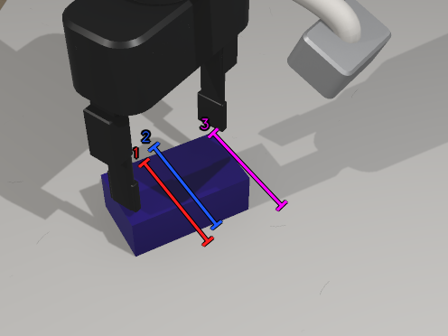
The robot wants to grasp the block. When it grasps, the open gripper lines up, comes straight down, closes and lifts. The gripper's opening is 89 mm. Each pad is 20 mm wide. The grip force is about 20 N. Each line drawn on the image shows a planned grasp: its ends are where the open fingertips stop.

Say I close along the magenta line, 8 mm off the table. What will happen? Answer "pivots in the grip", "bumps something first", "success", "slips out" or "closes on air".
closes on air
